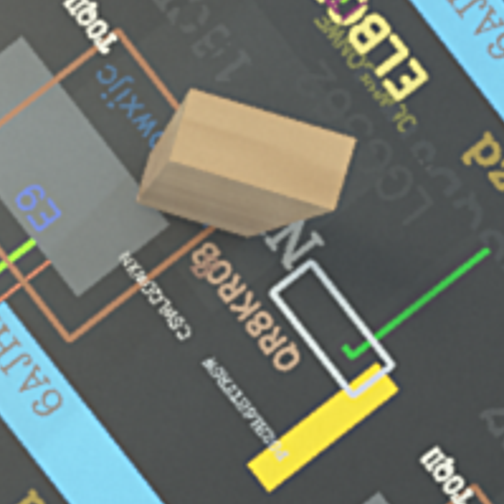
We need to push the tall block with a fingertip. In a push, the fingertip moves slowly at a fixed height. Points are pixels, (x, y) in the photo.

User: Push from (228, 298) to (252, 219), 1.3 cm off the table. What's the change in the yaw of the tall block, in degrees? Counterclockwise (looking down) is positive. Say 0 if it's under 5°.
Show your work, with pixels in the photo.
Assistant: In the photo, it goes mostly up.
The center of mass is at (224, 176). Projected to the push's height, it's at (204, 191).
The push's line passes right of the center of mass.
Pushing up, right of the center of mass, turns it counterclockwise.
Answer: 14
